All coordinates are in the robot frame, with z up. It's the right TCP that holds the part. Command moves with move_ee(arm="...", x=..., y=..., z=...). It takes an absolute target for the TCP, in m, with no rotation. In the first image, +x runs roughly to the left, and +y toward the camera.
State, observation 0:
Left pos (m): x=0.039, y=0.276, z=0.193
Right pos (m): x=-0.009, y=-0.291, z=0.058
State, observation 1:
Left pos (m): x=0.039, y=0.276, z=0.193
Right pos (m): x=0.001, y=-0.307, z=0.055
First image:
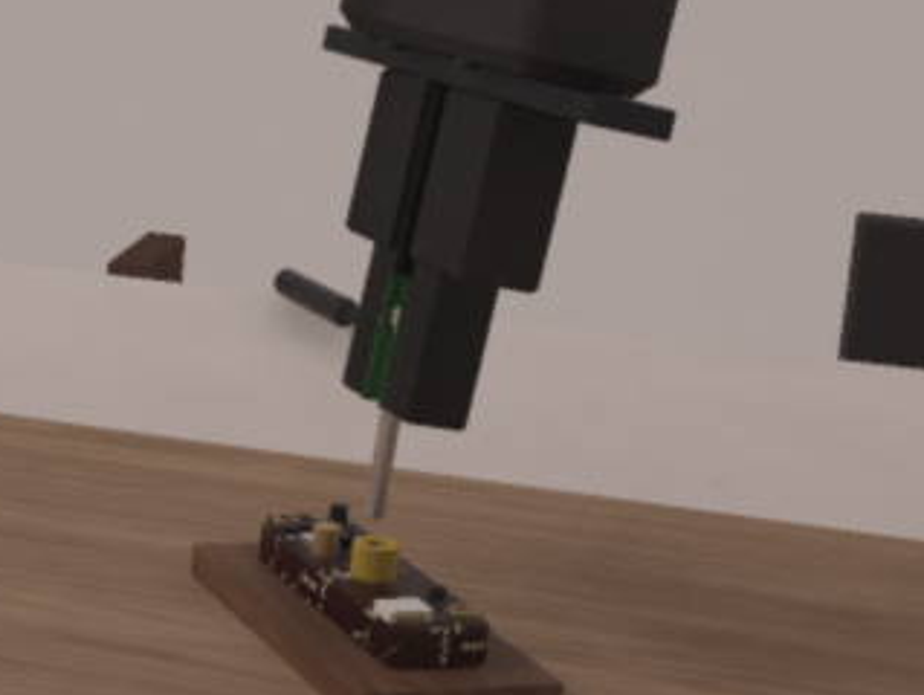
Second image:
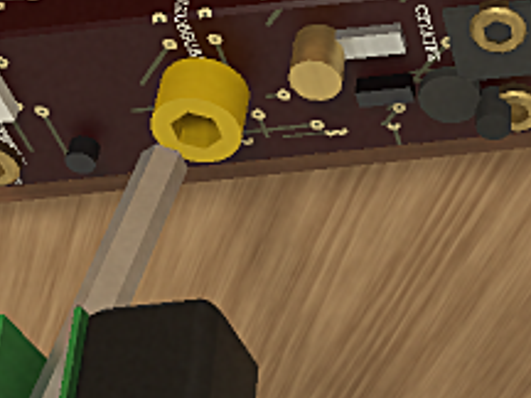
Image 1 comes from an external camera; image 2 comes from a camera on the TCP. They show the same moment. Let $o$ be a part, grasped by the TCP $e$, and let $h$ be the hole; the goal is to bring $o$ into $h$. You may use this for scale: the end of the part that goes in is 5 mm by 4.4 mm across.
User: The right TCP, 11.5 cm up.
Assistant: move_ee(arm="right", x=0.001, y=-0.307, z=0.170)
